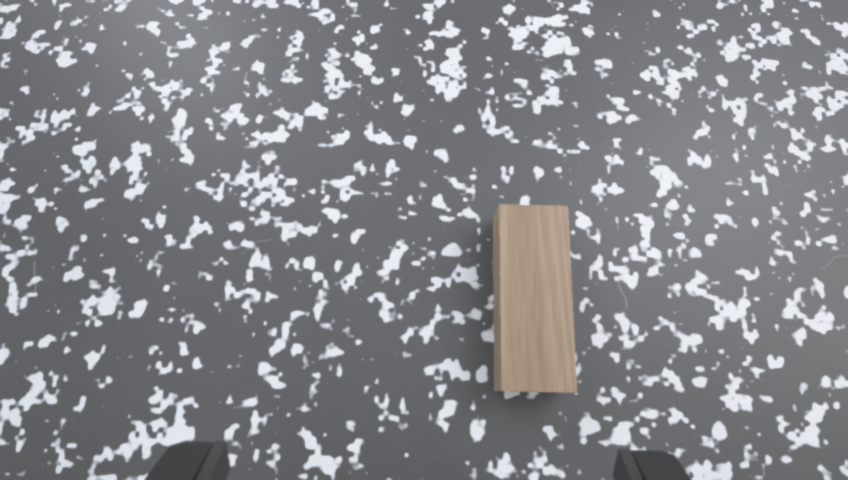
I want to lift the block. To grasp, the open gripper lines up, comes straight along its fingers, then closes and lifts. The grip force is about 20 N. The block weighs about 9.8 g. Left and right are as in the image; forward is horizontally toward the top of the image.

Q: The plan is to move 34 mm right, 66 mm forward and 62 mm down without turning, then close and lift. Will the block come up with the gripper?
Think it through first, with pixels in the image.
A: Open fingertips: [430, 199] and [632, 203]
Their height above the table: 9 mm
Way in: clear.
The fingers overlap it by 11 mm from their tips.
Width at the pads: 19 mm
Once gripped, the pads press on it head-on.
Weight: about 9.8 g
Center of mass: [531, 298]
The pads can hold that.
Answer: Yes
